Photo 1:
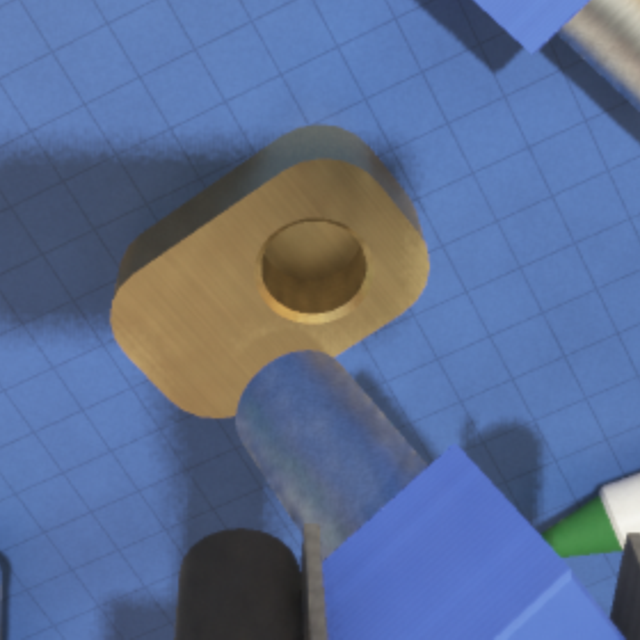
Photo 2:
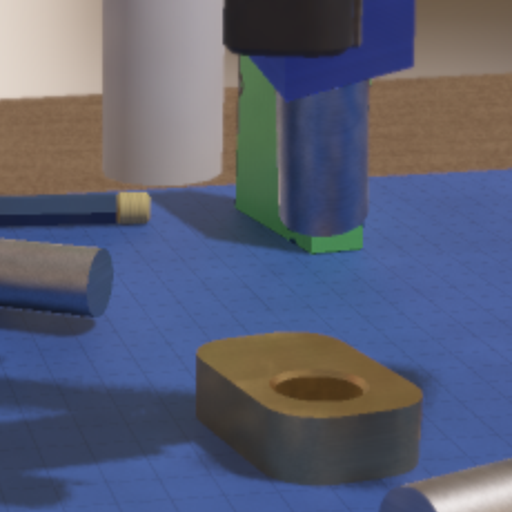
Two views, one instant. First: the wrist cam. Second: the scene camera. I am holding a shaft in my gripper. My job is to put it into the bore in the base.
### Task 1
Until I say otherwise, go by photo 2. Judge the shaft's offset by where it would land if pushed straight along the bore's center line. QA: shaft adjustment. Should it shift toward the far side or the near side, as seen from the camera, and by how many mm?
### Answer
Near side, 5 mm
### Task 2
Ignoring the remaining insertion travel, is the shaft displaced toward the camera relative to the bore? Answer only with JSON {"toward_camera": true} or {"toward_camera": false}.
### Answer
{"toward_camera": false}
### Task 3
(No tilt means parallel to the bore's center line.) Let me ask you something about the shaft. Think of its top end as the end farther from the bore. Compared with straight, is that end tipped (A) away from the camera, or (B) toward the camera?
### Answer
B
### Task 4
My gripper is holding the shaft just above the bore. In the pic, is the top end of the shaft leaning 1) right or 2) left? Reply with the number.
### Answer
2
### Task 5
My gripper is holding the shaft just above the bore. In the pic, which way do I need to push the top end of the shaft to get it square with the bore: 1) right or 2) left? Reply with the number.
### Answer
1
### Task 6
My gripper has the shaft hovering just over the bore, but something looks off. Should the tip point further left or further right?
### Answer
Further left.
